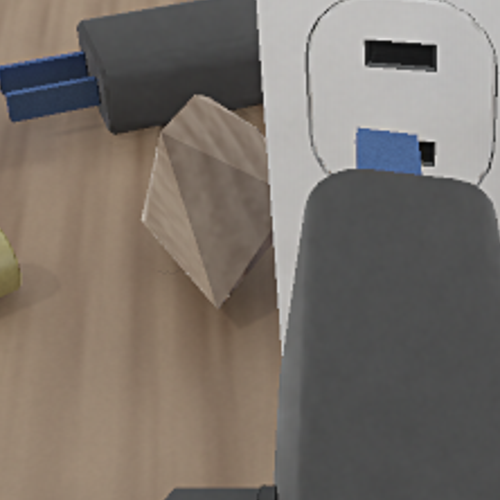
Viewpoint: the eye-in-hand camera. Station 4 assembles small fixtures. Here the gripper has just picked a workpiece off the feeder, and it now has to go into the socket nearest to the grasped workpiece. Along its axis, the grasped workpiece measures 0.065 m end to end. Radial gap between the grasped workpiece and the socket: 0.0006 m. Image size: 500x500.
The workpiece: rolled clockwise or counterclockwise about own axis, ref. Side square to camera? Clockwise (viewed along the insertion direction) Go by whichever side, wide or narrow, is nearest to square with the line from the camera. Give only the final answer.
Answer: clockwise
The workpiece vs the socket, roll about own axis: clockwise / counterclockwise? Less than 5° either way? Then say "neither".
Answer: clockwise
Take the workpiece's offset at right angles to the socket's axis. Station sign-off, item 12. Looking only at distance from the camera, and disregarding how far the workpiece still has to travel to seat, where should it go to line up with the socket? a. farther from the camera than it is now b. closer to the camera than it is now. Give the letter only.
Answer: b
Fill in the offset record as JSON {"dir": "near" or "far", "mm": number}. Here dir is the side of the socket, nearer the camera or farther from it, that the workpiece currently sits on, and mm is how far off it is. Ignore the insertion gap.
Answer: {"dir": "far", "mm": 1.6}
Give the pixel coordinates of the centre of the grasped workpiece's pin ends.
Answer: (376, 185)
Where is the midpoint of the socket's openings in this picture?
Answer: (400, 104)
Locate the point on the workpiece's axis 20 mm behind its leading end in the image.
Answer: (383, 306)
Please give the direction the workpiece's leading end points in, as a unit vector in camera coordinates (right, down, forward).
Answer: [-0.05, -0.56, 0.83]
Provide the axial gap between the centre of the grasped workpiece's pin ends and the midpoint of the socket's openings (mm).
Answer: 14.8
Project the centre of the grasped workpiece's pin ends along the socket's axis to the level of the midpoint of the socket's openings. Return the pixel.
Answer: (400, 117)
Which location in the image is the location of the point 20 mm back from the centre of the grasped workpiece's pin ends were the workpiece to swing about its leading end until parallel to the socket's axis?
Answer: (336, 302)
